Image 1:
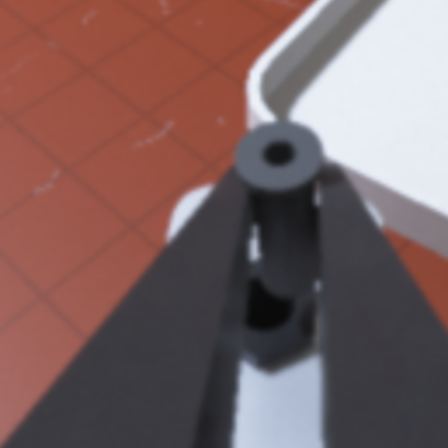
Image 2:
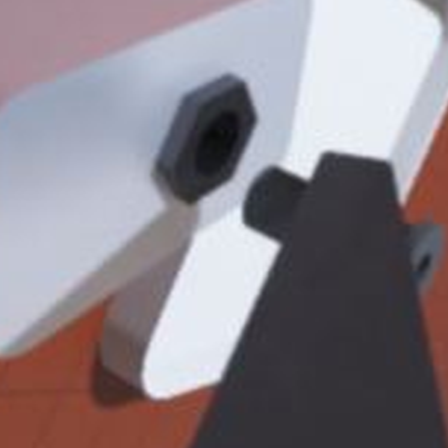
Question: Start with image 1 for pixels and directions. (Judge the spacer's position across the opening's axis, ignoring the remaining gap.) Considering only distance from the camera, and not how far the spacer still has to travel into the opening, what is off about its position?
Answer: It is too close to the camera
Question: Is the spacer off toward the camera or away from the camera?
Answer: toward the camera
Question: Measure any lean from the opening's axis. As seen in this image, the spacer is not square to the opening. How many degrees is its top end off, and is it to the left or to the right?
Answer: 4 degrees, to the left
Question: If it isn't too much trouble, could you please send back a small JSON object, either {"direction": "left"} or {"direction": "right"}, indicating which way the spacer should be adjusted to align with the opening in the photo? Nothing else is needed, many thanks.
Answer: {"direction": "left"}
